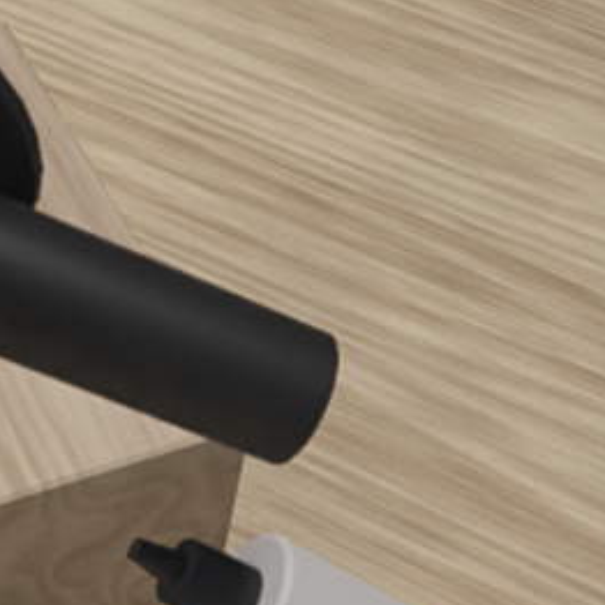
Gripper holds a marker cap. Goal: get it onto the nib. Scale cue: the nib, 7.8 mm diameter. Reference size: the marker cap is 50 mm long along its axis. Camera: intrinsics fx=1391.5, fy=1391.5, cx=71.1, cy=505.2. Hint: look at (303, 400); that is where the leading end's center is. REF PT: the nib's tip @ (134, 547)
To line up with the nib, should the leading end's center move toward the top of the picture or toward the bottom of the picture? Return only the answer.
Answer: Down

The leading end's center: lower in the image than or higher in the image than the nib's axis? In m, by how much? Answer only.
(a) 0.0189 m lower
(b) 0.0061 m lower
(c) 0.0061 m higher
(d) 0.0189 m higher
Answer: d

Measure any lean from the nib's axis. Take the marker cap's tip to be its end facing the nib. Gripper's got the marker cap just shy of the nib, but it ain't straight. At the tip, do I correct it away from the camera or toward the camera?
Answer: Away

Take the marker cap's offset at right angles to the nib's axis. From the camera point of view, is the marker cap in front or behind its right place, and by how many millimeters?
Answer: In front, 18.5 mm

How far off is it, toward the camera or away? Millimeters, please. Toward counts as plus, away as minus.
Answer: +18.5 mm
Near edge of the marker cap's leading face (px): (328, 408)
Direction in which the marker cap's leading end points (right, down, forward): [0.91, 0.34, 0.23]
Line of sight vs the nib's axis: 67°
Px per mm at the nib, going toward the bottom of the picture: 10.3
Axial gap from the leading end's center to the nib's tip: 0.0011 m
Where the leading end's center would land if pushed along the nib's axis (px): (313, 406)
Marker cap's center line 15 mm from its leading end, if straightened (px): (157, 312)
